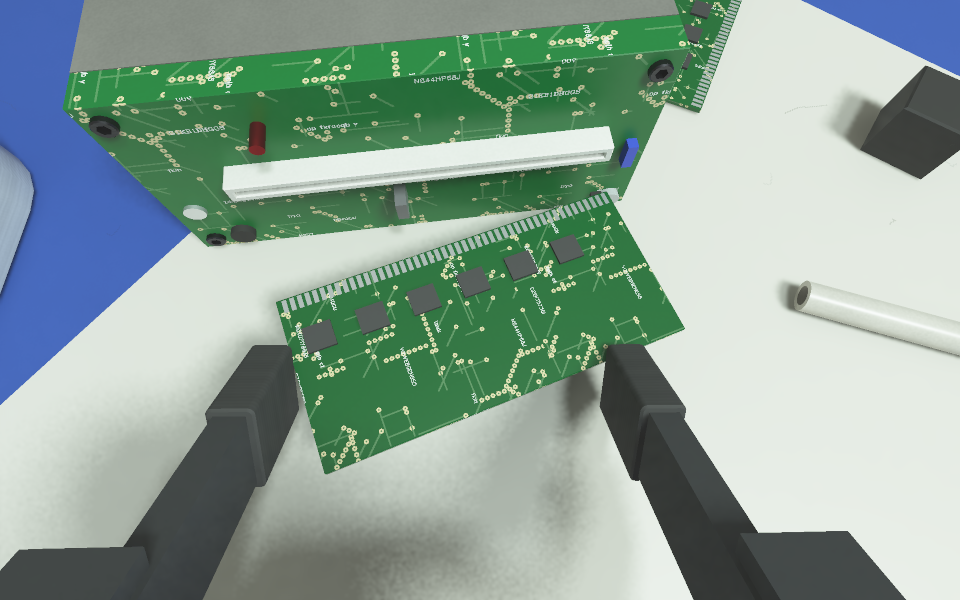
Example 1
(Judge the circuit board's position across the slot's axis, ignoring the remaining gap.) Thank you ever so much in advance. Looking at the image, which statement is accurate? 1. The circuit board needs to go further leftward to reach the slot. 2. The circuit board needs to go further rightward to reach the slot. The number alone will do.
1

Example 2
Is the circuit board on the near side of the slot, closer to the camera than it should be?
No

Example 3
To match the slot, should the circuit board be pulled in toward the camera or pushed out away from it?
Pulled in

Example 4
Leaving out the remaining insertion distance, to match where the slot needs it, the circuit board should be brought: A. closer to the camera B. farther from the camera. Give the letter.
A

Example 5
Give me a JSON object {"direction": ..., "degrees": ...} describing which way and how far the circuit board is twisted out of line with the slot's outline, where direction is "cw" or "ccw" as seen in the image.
{"direction": "cw", "degrees": 3}

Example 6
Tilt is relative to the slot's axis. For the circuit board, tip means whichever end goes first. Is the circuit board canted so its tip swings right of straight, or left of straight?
Left
